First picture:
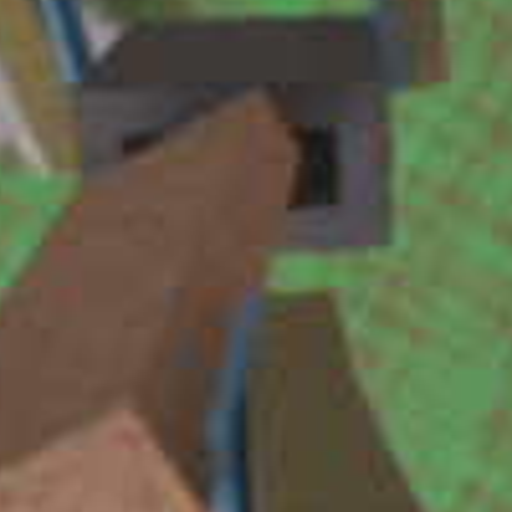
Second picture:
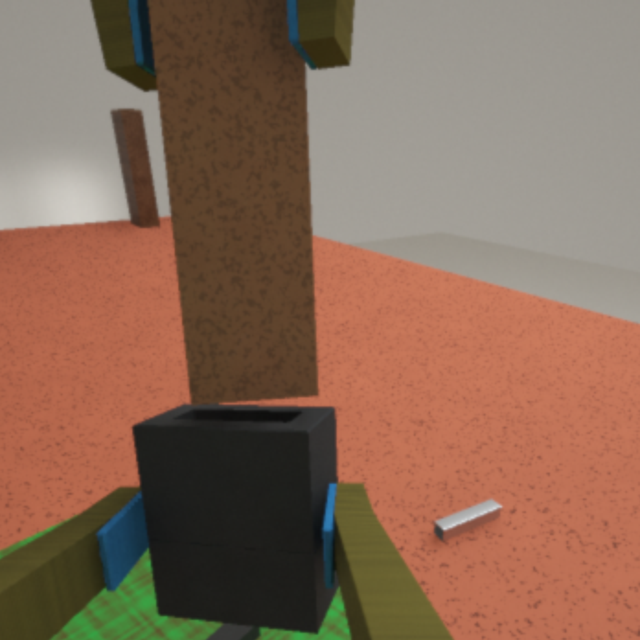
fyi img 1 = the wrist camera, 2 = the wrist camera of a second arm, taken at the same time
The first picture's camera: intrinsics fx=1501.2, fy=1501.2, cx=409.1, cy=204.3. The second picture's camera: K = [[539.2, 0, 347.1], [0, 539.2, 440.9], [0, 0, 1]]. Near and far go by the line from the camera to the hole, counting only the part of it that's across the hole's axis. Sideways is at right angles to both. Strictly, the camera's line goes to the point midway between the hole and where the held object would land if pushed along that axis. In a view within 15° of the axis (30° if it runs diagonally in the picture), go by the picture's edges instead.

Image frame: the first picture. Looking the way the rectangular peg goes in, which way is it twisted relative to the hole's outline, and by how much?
Counterclockwise, 27°
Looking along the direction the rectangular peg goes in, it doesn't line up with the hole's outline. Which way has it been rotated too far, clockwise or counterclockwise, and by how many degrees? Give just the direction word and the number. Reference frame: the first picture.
counterclockwise 27
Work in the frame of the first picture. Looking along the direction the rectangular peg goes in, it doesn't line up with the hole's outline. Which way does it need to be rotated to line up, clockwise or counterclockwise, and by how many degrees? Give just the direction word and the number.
clockwise 27
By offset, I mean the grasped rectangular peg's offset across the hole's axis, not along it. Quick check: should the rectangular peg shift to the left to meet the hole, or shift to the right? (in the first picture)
It should shift to the right.
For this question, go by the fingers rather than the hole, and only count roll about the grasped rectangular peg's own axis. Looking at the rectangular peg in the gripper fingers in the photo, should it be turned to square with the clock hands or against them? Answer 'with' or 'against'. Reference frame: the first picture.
with
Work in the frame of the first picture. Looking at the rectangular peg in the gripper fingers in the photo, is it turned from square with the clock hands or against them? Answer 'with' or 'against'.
against
